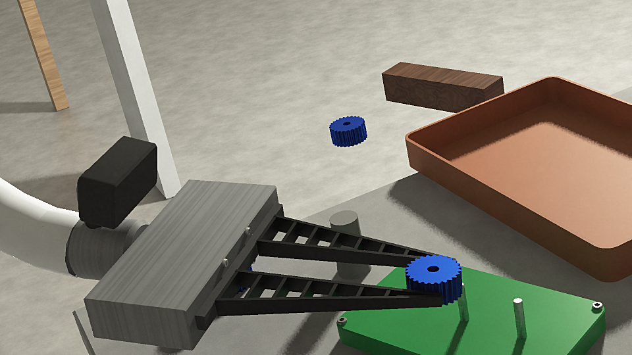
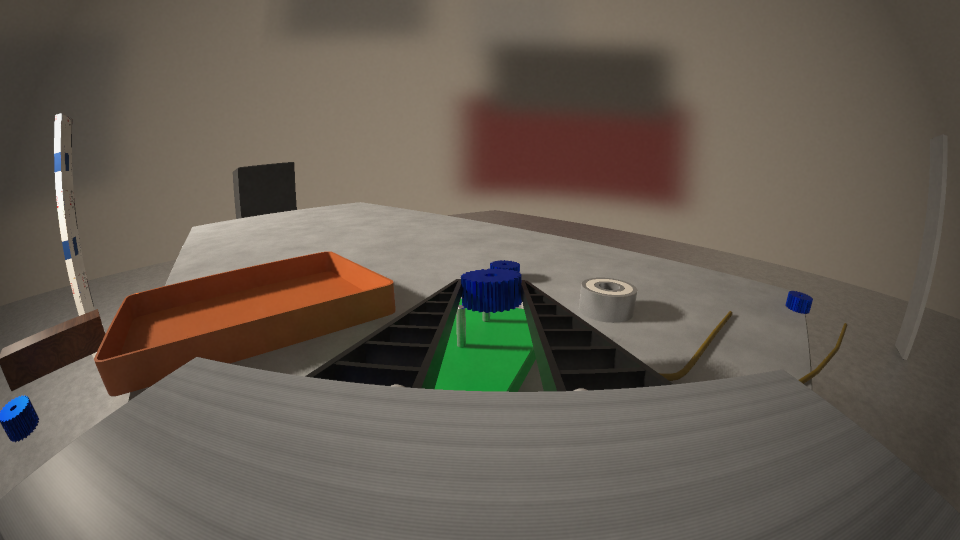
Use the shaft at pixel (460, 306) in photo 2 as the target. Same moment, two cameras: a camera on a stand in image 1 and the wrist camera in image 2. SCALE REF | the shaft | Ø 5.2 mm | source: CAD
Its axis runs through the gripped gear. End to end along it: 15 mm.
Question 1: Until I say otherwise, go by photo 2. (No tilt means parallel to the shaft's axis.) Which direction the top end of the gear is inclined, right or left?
It is inclined to the left.
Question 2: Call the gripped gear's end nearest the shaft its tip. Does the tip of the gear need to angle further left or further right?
Further left
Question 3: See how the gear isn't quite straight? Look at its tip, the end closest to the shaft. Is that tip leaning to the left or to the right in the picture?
Right
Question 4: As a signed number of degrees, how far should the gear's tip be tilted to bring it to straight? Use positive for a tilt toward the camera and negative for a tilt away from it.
-4°
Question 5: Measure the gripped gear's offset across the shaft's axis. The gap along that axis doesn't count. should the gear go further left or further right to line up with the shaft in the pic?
further left
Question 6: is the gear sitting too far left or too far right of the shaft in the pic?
too far right
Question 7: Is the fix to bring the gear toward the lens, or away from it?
Away from the lens, 10.3 mm.
